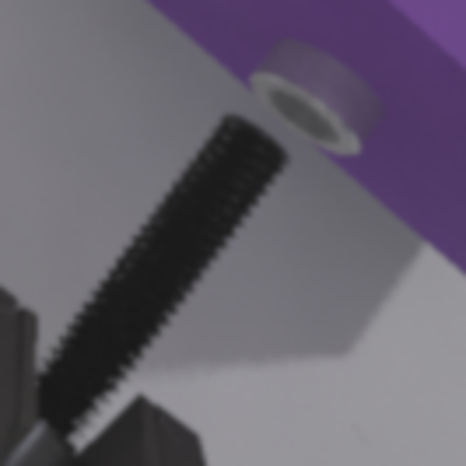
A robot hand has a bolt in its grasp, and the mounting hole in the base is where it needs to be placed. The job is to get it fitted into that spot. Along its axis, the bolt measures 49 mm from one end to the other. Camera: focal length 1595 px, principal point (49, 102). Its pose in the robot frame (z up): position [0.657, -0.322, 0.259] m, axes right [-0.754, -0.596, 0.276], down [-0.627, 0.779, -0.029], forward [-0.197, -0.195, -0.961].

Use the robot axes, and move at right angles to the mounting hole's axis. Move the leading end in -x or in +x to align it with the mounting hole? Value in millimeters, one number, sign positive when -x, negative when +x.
+2.1

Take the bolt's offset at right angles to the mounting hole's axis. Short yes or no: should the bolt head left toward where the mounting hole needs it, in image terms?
No

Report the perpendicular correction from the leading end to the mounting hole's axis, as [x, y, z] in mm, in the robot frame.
[-2.1, 0.0, 2.5]

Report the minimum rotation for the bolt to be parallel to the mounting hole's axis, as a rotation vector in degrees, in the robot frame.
[0, 0, 1]

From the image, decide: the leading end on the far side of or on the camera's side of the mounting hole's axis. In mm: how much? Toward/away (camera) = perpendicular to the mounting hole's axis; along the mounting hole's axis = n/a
far side, 1.7 mm

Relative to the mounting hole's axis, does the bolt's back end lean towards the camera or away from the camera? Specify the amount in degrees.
0°

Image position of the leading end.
(257, 137)

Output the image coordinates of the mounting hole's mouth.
(302, 116)

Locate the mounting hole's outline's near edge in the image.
(310, 106)

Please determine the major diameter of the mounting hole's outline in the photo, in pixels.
88 px

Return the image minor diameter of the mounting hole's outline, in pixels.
24 px

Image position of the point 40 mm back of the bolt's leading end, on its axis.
(52, 411)

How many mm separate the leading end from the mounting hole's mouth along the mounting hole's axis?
4.8 mm

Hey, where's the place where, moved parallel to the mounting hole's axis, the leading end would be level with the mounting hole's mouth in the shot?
(280, 106)

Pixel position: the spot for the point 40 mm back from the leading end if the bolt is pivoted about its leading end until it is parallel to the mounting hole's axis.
(56, 414)
